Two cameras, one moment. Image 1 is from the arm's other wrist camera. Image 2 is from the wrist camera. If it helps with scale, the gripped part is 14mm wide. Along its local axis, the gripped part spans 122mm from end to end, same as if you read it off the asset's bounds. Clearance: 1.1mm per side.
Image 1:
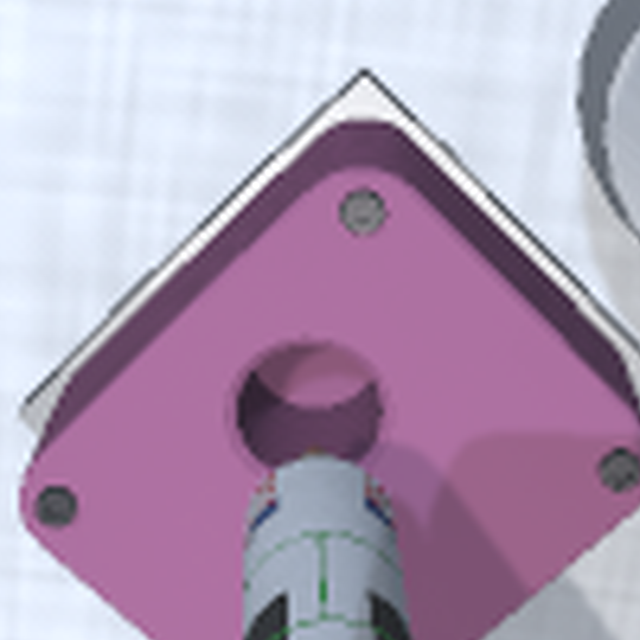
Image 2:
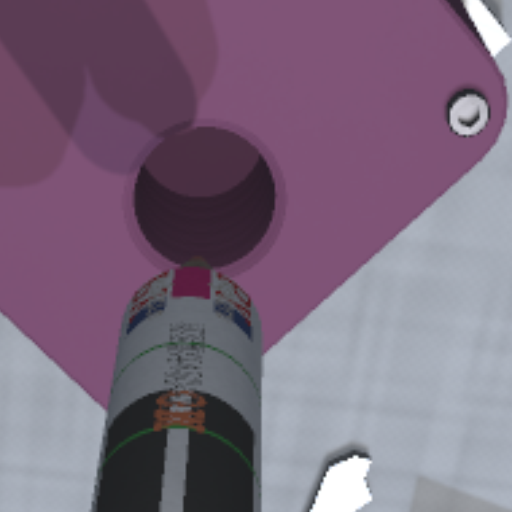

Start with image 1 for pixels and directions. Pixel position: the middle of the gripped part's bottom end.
(314, 451)
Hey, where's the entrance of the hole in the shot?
(308, 416)
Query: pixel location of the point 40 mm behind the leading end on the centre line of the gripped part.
(324, 613)
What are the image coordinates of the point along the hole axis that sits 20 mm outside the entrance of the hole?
(303, 481)
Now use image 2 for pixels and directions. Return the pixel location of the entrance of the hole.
(204, 203)
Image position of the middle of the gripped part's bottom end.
(197, 261)
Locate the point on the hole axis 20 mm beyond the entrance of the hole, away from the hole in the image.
(208, 266)
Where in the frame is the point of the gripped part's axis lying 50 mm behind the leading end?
(179, 472)
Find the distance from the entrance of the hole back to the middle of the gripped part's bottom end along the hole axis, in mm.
14.8 mm
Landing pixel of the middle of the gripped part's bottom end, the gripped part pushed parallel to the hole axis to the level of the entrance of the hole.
(195, 215)
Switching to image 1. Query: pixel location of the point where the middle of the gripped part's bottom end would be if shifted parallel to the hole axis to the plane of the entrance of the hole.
(318, 405)
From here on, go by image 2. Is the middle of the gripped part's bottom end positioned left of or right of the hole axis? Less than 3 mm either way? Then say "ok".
ok
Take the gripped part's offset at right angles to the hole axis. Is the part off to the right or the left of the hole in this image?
The left
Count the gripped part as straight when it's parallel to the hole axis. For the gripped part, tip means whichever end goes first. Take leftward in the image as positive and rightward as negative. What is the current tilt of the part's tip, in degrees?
-3°
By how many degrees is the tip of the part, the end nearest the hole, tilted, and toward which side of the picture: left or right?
3° to the right
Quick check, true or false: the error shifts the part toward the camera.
False
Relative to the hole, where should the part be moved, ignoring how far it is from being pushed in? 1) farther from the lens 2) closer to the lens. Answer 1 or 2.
2
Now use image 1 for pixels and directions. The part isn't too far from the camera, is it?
No, it isn't.
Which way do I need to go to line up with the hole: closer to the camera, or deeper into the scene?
Deeper into the scene.
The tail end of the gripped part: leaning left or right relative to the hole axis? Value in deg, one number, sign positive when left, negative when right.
-3
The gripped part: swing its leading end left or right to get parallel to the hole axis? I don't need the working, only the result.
Right
